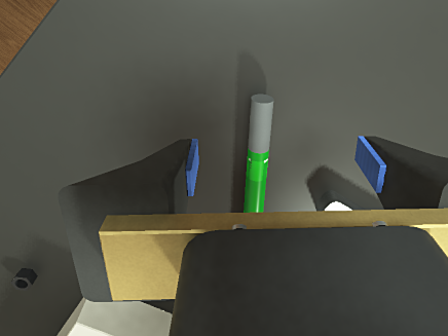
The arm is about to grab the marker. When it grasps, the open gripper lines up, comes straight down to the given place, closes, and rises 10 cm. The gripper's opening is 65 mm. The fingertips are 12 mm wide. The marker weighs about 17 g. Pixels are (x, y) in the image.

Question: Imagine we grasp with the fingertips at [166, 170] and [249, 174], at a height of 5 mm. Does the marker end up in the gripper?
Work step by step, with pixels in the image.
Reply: Way in: a finger hits the marker at [257, 178].
Answer: No.
